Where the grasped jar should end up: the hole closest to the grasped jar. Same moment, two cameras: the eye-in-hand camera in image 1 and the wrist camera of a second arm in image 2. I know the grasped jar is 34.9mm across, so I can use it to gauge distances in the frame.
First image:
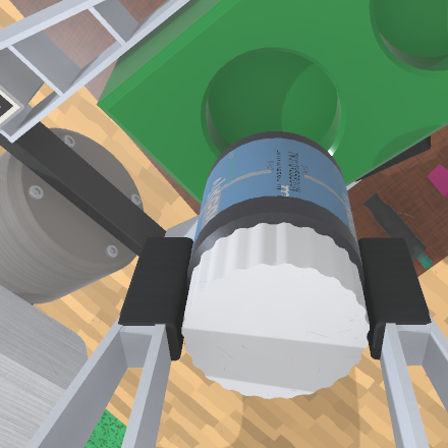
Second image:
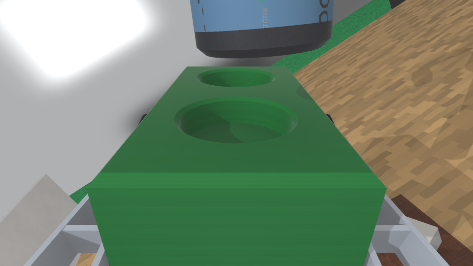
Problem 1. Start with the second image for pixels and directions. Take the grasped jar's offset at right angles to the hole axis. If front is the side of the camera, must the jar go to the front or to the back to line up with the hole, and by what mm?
To the back, 5 mm.

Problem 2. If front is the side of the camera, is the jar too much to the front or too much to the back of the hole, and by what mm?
Too much to the front, 5 mm.

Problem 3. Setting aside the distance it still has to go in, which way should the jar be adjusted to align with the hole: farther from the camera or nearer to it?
Farther

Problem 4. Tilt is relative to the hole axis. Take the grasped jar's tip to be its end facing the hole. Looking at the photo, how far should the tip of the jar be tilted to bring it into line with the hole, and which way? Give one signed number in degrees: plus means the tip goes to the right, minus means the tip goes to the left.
-5°

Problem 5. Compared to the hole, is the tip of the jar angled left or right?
Right.

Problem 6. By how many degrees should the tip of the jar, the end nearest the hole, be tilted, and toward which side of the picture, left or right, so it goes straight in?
5° to the left

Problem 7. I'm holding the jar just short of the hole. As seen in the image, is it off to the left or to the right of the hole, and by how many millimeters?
To the right, 7 mm

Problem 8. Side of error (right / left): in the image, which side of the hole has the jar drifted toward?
Right
